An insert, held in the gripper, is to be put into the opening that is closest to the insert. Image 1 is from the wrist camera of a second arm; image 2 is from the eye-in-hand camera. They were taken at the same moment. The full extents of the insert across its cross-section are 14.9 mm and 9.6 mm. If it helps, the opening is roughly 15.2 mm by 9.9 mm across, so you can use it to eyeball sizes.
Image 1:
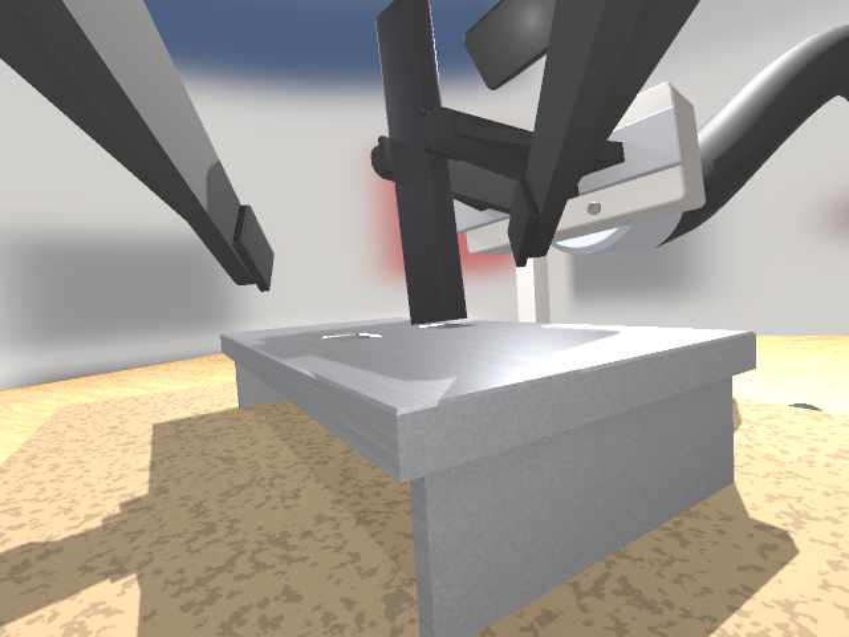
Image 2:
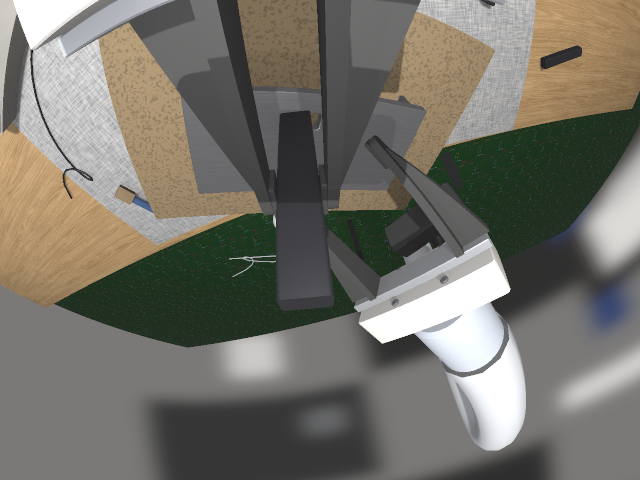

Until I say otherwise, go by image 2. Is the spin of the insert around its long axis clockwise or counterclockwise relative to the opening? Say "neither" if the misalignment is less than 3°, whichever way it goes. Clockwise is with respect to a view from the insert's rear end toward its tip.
counterclockwise
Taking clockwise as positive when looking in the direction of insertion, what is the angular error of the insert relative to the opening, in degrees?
-13°
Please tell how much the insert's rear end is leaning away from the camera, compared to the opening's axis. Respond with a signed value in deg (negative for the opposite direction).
-1
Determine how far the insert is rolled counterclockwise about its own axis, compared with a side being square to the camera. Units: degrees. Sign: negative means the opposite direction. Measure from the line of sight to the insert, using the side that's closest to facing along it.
4
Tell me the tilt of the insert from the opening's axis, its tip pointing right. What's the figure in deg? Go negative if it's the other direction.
5
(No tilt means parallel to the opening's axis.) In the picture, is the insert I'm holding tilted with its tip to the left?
No
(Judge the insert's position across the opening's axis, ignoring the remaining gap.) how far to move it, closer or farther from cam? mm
farther, 3 mm
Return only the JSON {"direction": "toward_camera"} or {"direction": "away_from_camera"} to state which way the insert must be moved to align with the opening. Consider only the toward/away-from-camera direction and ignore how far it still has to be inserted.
{"direction": "away_from_camera"}
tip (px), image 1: (438, 321)
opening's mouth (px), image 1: (446, 325)
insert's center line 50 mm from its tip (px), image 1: (418, 150)
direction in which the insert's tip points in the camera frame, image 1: [0.12, 0.99, -0.01]
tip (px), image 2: (295, 119)
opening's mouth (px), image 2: (305, 121)
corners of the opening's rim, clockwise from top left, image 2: (291, 112), (322, 114), (318, 130), (289, 129)
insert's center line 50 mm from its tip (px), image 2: (299, 191)
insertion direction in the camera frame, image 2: [-0.18, -0.83, 0.52]
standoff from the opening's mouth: 1 mm
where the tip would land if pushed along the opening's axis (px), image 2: (295, 119)
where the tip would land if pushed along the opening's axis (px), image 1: (439, 324)
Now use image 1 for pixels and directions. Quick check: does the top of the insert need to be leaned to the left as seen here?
No.
